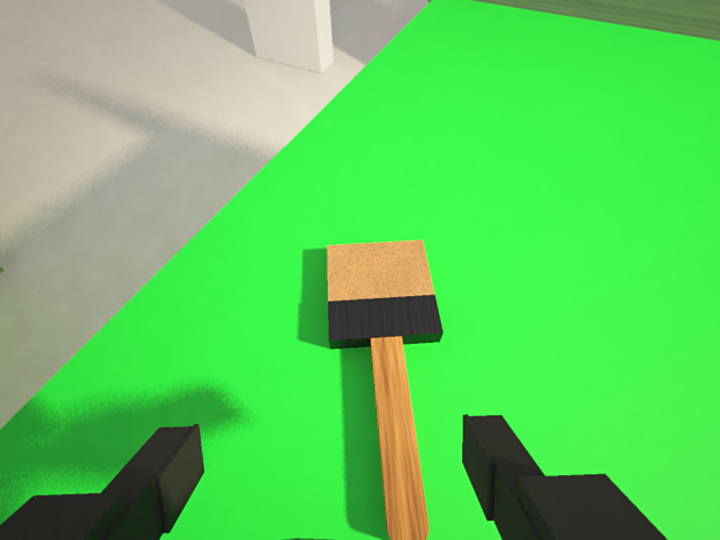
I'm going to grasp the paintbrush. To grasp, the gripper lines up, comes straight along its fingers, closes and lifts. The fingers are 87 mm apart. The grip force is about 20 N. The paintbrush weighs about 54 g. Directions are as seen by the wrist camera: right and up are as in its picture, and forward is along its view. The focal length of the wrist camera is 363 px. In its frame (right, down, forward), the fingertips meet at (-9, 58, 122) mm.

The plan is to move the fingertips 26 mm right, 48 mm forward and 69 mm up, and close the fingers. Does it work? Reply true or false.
false

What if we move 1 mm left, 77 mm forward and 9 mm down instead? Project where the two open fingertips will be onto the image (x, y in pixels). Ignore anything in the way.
(261, 395) and (421, 390)

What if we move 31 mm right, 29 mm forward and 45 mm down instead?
(307, 523) and (516, 514)
